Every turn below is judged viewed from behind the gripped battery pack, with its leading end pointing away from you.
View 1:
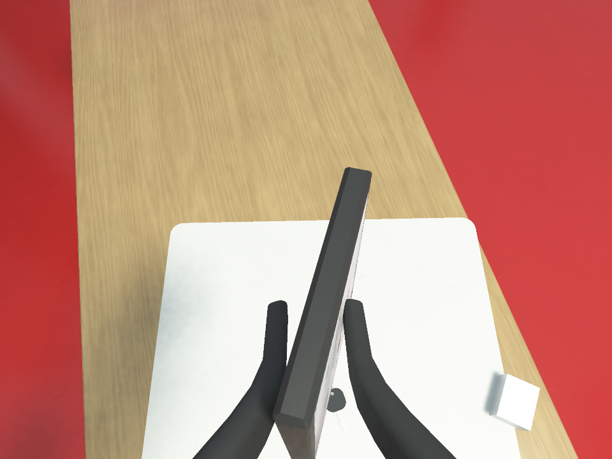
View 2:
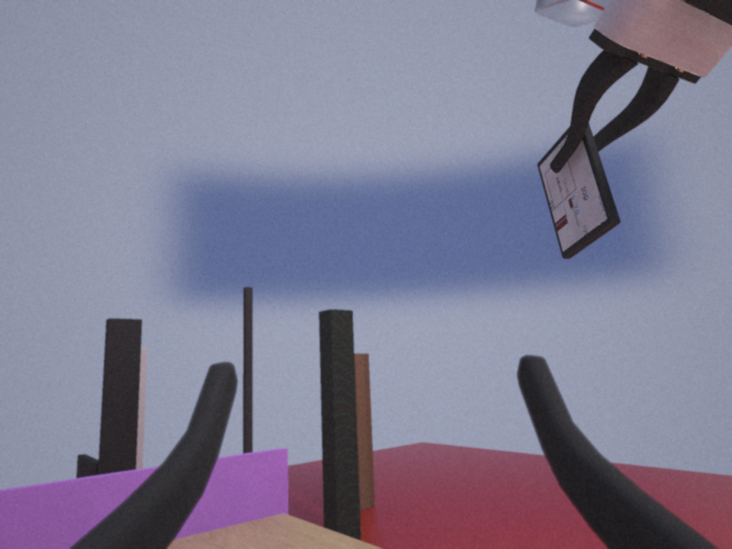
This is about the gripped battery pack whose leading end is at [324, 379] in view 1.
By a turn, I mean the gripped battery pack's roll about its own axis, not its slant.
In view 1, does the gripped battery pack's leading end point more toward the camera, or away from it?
Away
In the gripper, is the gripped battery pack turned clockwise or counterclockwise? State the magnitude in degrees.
16 degrees clockwise
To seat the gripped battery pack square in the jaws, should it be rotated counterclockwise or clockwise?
Counterclockwise
